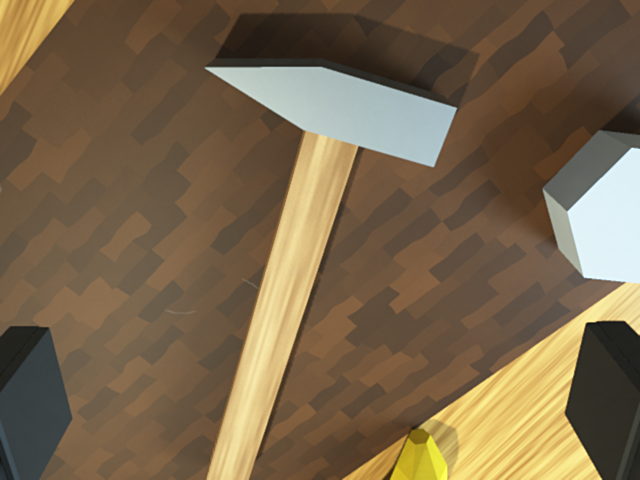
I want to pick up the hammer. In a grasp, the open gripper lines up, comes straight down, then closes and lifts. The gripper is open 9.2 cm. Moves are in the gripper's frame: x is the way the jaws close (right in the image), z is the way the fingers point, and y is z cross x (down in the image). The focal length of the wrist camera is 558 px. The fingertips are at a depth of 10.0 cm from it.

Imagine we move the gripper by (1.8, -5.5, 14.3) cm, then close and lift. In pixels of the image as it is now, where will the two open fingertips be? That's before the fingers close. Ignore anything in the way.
(240, 3) and (488, 2)

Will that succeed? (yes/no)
no

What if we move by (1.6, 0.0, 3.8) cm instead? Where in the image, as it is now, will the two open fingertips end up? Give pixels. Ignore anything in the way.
(191, 272) and (572, 269)
